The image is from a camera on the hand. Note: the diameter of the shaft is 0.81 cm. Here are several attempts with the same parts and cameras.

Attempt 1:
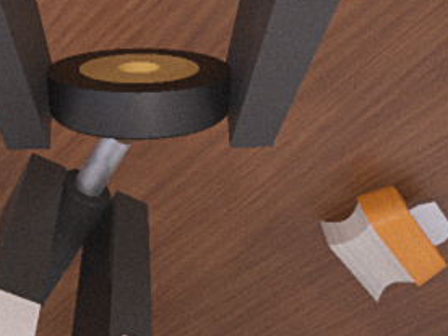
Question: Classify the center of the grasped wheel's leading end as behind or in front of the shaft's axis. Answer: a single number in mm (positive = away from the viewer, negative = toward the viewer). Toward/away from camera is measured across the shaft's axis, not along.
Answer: -5

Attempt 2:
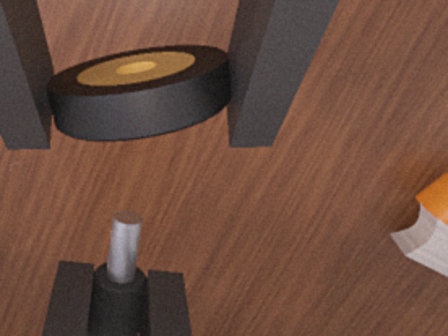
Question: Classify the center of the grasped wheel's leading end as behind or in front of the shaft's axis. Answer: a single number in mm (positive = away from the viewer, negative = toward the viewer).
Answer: -3

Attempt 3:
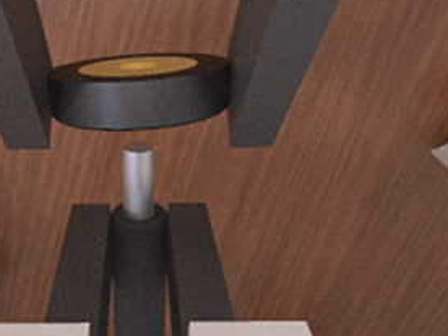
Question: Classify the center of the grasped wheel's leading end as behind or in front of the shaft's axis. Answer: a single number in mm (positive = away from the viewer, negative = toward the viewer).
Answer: -1

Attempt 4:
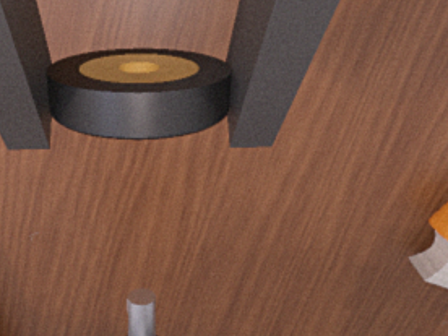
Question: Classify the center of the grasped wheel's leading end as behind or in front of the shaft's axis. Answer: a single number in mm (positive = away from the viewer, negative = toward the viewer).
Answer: 0

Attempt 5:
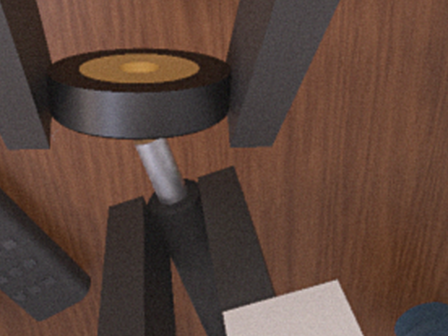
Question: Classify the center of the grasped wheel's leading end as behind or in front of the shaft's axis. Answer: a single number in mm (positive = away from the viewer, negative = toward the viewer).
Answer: -1

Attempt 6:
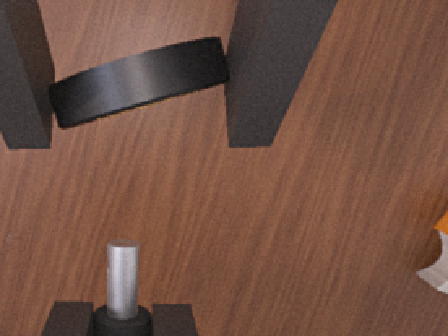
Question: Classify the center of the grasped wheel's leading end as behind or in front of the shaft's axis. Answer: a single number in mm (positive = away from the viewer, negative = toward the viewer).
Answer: -1

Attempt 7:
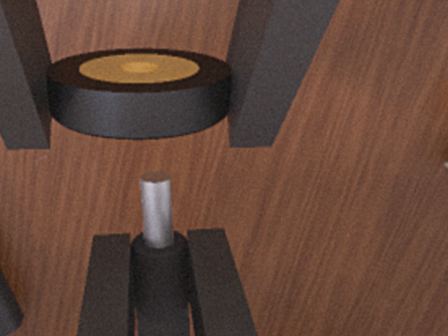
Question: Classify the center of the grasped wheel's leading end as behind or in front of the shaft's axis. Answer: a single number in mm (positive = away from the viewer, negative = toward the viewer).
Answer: -2

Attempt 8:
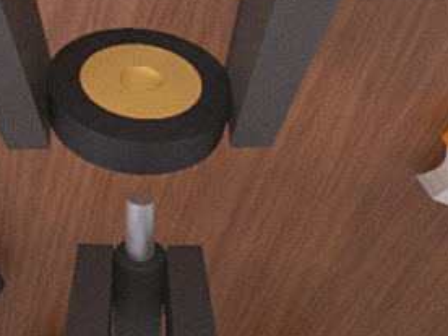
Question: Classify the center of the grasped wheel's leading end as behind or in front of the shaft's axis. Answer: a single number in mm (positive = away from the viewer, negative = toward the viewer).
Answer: -2
